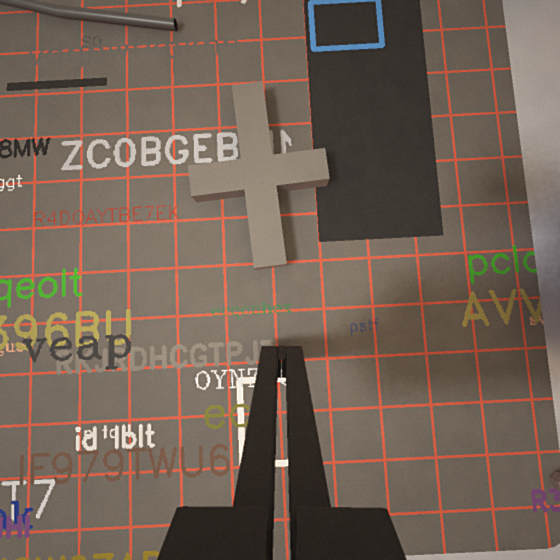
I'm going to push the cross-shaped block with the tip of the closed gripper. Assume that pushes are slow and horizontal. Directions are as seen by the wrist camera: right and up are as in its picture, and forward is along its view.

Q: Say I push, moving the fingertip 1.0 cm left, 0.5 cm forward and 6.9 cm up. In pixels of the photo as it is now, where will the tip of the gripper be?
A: (266, 239)

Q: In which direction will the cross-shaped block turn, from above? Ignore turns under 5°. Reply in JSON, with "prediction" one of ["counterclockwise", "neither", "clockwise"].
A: {"prediction": "neither"}
